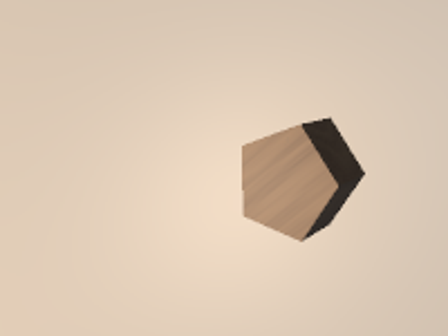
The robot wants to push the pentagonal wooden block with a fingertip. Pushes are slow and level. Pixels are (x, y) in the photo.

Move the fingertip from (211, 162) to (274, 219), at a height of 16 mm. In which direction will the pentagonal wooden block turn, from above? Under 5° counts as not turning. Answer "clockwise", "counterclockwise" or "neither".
counterclockwise
